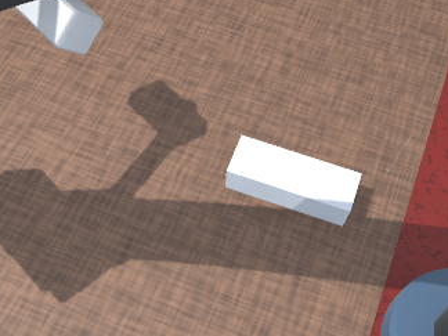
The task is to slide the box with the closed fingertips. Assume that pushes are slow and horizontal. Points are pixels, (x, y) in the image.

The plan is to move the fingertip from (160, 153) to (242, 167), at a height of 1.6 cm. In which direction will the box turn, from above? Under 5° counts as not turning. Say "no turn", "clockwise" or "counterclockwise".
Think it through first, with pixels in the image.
In the image, it goes mostly right.
The center of mass is at (291, 180). Projected to the push's height, it's at (293, 176).
The push's line passes through the center of mass.
Pushing right, through the center of mass, slides it with almost no turn.
Answer: no turn
